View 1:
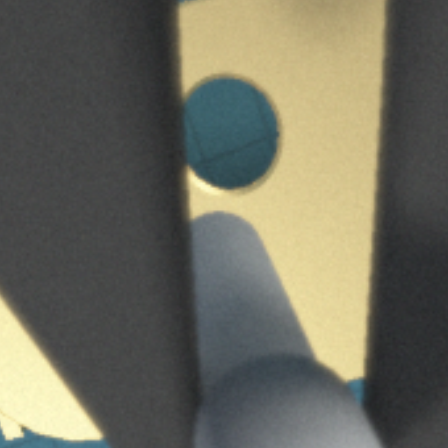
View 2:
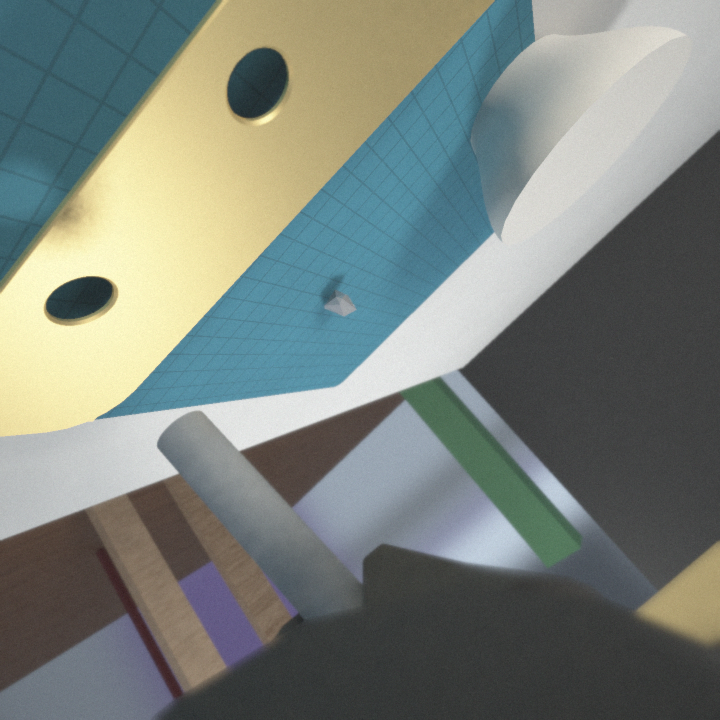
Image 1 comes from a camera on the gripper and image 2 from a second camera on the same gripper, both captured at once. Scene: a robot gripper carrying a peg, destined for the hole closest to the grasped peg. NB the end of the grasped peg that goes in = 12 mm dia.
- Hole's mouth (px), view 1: (227, 136)
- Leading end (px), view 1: (218, 263)
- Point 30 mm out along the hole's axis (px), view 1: (219, 188)
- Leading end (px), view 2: (181, 430)
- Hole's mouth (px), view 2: (83, 301)
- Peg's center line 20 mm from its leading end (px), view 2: (239, 495)
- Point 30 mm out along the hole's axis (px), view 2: (146, 401)
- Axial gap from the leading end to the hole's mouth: 37.4 mm
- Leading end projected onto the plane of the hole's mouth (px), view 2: (103, 311)
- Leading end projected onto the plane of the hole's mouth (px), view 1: (228, 188)
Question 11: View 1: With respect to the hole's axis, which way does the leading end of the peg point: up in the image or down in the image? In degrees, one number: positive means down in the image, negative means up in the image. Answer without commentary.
0
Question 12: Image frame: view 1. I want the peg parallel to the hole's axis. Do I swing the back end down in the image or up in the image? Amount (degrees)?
0°
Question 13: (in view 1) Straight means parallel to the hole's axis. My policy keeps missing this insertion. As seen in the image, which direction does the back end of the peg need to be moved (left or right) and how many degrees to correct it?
Left, 8 degrees
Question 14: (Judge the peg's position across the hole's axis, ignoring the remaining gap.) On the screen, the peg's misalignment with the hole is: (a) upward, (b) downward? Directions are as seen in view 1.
(b) downward
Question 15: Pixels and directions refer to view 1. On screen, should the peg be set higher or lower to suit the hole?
higher
